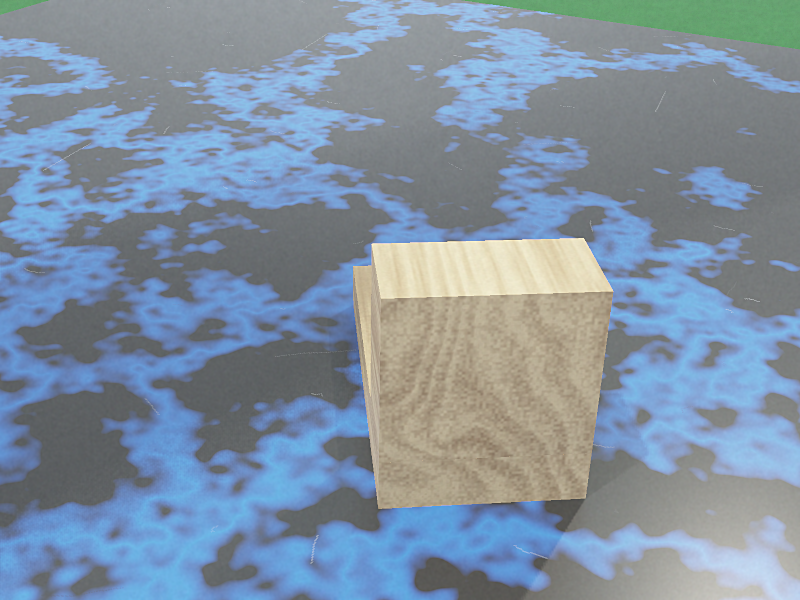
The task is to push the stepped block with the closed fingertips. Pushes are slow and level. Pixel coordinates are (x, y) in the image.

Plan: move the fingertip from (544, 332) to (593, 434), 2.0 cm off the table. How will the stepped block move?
It slides, and turns clockwise by about 25° (seen from above).
